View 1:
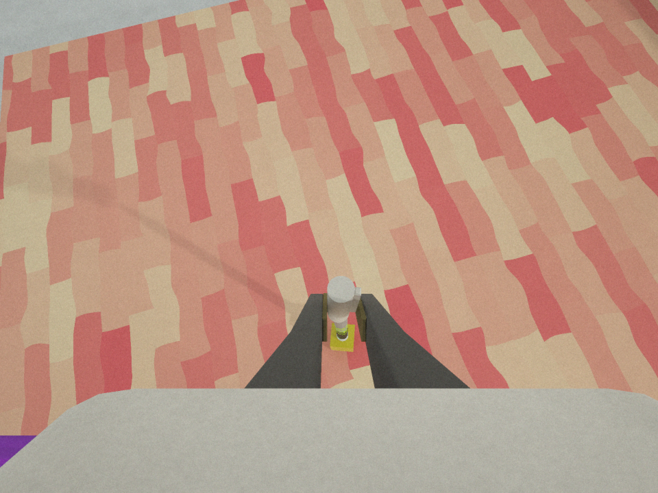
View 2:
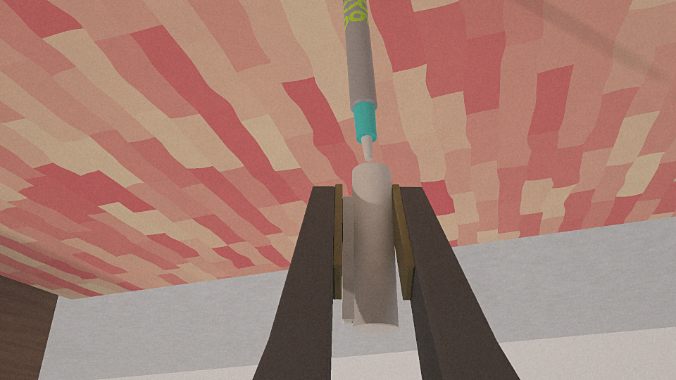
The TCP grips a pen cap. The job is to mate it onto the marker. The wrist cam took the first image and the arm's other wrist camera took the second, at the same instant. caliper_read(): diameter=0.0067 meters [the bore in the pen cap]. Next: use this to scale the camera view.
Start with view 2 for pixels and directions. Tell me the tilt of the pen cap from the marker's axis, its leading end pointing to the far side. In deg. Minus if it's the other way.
0

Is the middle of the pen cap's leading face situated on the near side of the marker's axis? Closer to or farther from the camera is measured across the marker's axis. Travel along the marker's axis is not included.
Yes

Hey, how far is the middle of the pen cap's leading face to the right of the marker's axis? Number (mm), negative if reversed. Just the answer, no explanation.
0.4

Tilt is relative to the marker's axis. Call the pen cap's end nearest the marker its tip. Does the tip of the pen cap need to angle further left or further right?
Further left

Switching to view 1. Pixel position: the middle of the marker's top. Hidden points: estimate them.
(338, 303)

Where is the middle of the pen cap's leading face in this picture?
(338, 311)

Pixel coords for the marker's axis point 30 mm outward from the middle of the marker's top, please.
(336, 285)

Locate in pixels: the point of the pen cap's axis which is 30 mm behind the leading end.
(340, 294)

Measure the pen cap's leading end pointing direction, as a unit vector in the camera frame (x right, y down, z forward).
[0.00, 0.37, 0.93]

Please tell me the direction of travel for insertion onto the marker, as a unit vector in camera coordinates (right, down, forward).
[0.05, 0.37, 0.93]

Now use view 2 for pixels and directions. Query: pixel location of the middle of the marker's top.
(368, 159)

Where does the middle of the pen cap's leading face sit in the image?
(371, 171)

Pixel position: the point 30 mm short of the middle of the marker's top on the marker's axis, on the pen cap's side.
(378, 269)

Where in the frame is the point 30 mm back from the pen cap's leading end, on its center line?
(374, 291)

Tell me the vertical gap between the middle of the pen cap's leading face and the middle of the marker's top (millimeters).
6.8 mm

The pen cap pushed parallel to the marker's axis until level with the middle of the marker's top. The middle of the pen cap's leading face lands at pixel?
(369, 148)

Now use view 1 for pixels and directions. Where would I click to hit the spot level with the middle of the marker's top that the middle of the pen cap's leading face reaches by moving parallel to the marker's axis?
(338, 315)

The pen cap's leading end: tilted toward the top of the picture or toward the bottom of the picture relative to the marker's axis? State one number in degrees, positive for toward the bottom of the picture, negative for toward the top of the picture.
0
